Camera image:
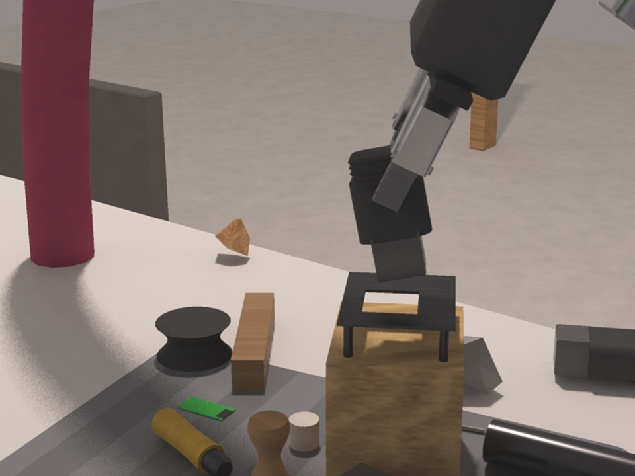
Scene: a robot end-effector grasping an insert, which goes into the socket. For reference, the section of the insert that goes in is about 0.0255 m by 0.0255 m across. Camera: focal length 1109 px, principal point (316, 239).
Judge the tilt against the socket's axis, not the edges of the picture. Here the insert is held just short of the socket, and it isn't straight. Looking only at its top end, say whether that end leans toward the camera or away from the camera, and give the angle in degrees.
Away from the camera, 7°

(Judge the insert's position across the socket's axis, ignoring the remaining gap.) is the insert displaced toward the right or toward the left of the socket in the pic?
toward the right

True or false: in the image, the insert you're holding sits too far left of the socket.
False

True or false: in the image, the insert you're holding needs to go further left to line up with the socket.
True

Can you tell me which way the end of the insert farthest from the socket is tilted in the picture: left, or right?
Left
